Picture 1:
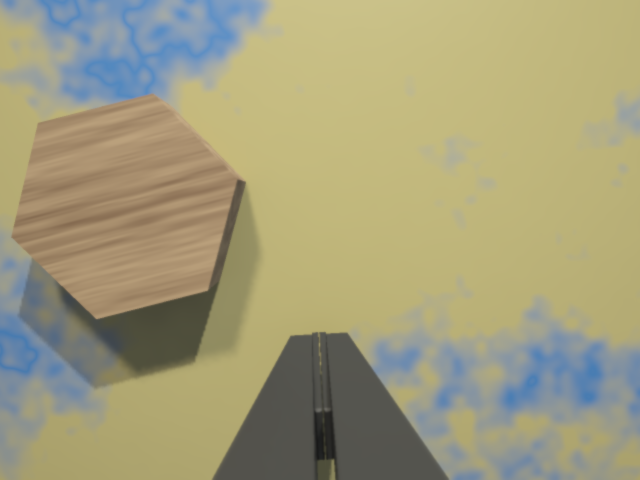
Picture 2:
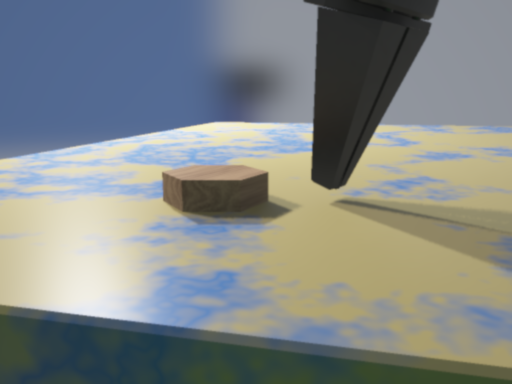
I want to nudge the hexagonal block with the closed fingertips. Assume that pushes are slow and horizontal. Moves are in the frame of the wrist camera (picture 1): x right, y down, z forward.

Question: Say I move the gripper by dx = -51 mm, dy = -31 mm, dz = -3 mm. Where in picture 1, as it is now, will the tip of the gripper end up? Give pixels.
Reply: (145, 249)

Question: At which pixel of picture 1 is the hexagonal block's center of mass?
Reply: (136, 207)

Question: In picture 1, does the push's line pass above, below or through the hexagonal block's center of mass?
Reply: Below it

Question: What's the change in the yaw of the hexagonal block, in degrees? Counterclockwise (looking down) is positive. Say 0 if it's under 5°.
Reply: -11
